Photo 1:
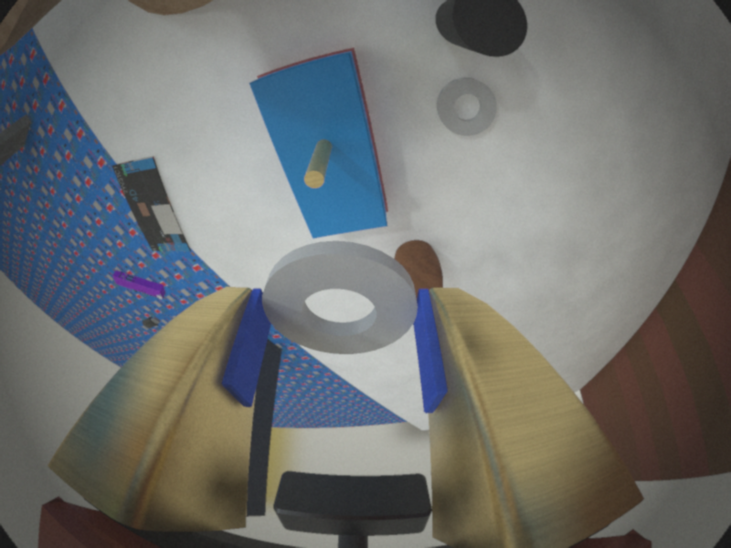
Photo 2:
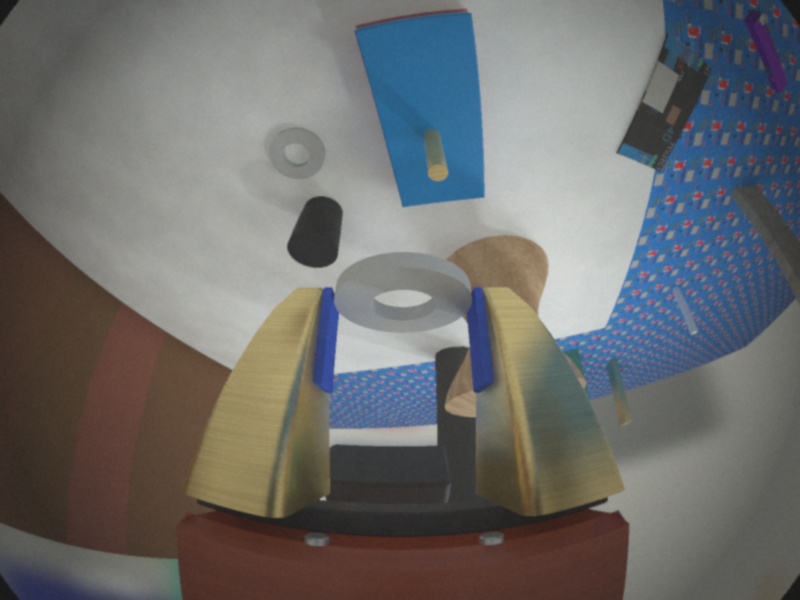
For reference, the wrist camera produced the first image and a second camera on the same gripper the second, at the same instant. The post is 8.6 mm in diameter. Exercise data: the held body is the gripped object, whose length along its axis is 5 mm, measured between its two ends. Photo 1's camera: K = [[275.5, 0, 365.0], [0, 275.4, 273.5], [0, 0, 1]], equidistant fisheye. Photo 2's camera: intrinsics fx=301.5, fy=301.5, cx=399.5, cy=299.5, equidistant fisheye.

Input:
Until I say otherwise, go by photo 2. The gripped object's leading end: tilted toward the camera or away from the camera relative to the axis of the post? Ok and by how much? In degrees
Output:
Toward, 5.5°
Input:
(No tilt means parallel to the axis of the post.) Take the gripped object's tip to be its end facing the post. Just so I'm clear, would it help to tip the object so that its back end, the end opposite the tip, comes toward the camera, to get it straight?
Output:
Yes
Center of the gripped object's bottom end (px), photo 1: [340, 300]
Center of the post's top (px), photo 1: [314, 179]
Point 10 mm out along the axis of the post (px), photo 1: [310, 191]
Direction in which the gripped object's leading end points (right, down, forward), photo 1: [0.00, -0.68, 0.73]
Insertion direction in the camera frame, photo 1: [-0.01, -0.75, 0.66]
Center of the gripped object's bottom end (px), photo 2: [403, 292]
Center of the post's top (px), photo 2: [438, 172]
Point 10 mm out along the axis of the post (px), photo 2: [440, 185]
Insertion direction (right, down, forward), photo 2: [0.01, -0.83, 0.56]
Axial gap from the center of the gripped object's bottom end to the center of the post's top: 63 mm
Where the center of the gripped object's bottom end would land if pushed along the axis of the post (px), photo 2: [403, 172]
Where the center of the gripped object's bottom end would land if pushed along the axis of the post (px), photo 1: [348, 178]
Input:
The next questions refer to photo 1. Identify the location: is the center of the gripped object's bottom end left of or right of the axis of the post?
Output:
Right
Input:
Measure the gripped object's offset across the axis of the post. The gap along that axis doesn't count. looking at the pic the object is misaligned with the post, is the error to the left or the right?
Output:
to the right
